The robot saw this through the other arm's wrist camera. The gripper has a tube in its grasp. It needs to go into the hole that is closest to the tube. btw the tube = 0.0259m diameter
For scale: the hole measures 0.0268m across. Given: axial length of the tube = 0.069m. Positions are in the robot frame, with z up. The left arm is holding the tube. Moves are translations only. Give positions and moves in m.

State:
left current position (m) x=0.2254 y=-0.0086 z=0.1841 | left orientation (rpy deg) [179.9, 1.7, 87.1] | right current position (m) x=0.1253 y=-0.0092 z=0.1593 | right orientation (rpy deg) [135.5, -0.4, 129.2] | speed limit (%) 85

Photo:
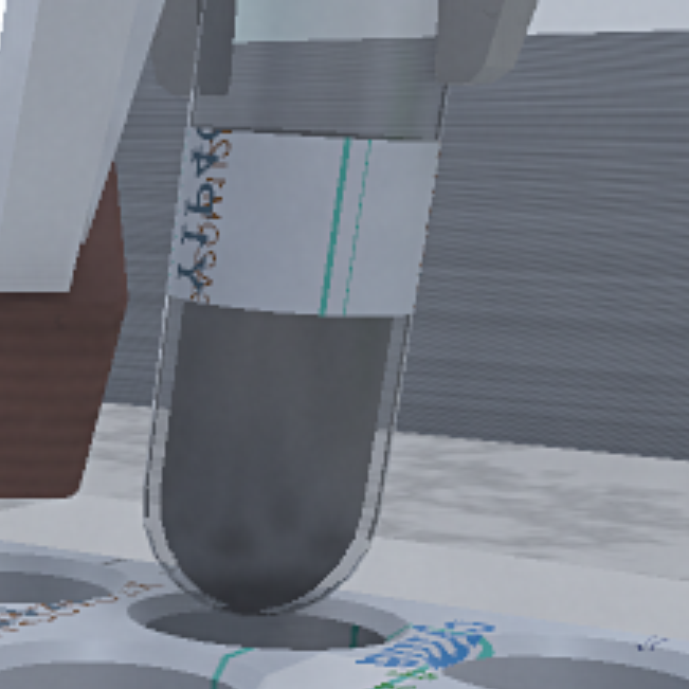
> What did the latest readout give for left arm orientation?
[179.9, 1.7, 87.1]
